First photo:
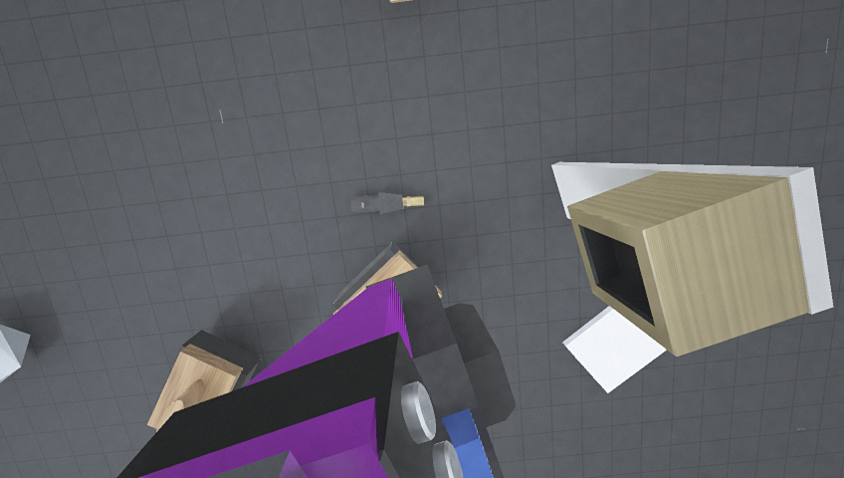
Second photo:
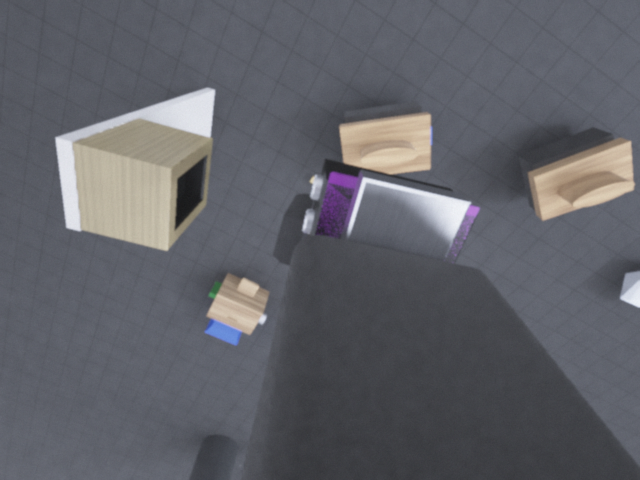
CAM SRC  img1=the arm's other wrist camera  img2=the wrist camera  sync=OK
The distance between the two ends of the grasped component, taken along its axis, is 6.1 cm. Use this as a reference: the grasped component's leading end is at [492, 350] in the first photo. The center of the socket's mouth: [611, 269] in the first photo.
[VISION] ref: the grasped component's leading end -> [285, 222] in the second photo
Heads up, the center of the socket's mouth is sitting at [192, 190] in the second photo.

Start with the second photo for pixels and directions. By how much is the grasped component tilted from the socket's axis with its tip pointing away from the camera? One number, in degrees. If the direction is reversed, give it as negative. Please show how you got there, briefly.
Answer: If it were straight, the grasped component would be seen about 88° from end-on
It's seen about 85° from end-on
Its rear end leans 88 - 85 = 3° towards the camera, so its tip points away from the camera
Final answer: 3

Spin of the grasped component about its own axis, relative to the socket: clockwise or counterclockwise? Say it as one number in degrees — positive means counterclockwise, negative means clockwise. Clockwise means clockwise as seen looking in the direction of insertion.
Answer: -4

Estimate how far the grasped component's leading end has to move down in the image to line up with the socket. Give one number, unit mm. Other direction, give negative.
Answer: -3.4

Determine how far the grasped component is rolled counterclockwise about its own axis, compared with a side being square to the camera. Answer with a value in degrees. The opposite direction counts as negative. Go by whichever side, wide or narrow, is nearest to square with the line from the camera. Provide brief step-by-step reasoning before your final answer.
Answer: Across its tip, its midline runs from [279, 240] to [290, 203]
Square to the camera, that would run from [278, 242] to [291, 202]
So it's rolled about 24° counterclockwise
Final answer: 24

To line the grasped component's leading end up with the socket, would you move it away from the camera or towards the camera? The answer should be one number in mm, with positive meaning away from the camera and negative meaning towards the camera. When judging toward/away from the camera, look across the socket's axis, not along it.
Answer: 15.1

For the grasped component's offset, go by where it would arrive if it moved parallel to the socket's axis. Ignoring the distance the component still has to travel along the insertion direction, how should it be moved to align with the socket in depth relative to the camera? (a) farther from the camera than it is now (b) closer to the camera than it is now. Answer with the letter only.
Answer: a

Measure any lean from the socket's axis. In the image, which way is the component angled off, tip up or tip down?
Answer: Tip up

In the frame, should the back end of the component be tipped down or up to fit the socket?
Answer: up
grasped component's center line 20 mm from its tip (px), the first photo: [426, 374]
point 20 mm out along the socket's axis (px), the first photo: [551, 290]
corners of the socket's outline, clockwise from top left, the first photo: [580, 227], [633, 249], [652, 322], [596, 283]
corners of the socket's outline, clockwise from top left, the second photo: [178, 179], [206, 156], [202, 198], [175, 228]
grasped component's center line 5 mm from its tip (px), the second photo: [296, 226]
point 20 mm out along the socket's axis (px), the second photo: [235, 201]
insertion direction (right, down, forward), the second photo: [-0.97, -0.25, -0.07]
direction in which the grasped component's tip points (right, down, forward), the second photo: [-0.95, -0.31, -0.02]
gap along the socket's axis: 44.4 mm
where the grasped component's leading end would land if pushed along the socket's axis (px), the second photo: [178, 195]
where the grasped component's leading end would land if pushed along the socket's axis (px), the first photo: [643, 297]
